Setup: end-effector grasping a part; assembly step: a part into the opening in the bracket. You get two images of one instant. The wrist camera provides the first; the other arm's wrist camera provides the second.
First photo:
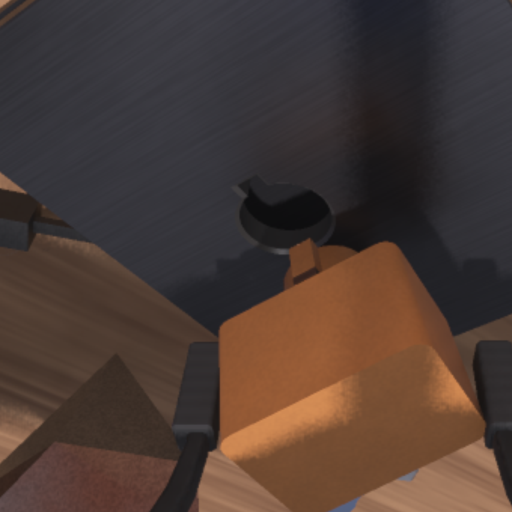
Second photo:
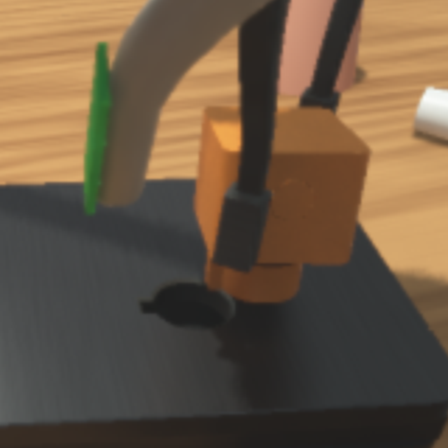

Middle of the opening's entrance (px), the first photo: (285, 220)
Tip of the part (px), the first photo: (327, 278)
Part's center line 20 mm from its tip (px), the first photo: (342, 352)
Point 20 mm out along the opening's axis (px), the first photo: (276, 299)
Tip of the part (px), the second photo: (257, 286)
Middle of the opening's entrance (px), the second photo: (192, 303)
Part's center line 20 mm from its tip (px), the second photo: (269, 206)
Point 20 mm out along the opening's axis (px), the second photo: (204, 233)
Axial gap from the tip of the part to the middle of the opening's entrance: 4 mm
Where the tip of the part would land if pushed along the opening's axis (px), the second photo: (254, 300)
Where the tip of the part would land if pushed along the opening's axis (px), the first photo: (328, 262)

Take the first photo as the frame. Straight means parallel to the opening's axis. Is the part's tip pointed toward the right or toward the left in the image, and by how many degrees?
Toward the left, 9°

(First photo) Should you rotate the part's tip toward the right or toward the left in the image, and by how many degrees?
Toward the right, 9°

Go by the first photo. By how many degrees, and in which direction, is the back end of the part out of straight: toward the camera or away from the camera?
7°, toward the camera

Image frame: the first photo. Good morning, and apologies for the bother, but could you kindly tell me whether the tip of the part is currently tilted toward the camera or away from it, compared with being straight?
Away

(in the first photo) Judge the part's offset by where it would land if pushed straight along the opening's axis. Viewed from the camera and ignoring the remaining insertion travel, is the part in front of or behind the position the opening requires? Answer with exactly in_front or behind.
behind

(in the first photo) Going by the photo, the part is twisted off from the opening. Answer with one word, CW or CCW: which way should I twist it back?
CCW

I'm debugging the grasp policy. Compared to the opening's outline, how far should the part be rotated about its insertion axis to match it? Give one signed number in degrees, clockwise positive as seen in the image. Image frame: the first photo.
-8°

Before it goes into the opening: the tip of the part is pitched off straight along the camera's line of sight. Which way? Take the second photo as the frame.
Toward the lens
